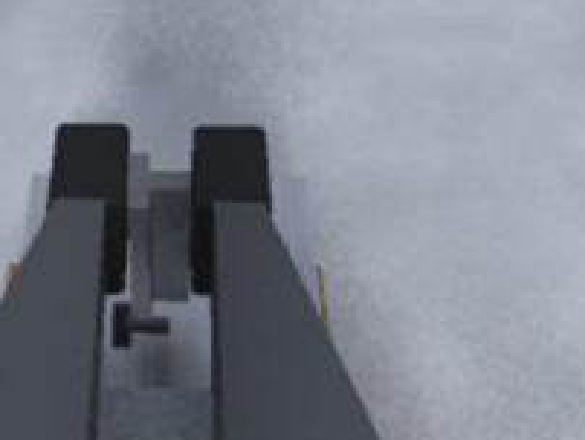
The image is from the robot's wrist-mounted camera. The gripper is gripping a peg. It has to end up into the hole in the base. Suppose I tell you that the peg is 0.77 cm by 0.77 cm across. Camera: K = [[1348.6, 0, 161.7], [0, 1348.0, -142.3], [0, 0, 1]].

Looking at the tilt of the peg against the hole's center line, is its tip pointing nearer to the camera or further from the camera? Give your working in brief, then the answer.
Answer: Tip at (161, 292)
20 mm back along its center line: (160, 213)
If it were straight, that would be at (164, 183)
The difference has a component of 26.8 px nearer to the camera
At about 5.77 px/mm, that's 26.8 / 5.77 = 4.6 mm
Its upper end leans asin(4.6 / 20) = 13° that way, so its tip points further from the camera
So: further
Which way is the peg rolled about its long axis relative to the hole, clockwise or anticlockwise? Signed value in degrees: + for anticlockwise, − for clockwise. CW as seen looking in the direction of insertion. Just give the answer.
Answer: -1
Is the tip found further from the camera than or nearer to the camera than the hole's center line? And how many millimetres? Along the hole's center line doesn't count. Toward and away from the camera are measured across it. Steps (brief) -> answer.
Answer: Tip at (161, 292), hole at (140, 325)
Gap along the axis ≈ 4.4 mm
Pushed straight in, it lands at (161, 315)
Its miss has a component of 10.4 px further from the camera
Scale that way ≈ 5.91 px/mm
Offset = 10.4 / 5.91 = 1.8 mm
So: further, 1.8 mm
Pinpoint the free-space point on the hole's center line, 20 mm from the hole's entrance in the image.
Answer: (141, 218)
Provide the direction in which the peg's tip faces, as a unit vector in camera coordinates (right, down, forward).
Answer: [0.01, 0.72, 0.70]
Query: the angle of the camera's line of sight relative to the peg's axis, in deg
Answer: 28°
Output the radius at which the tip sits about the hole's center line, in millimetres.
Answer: 3.3 mm
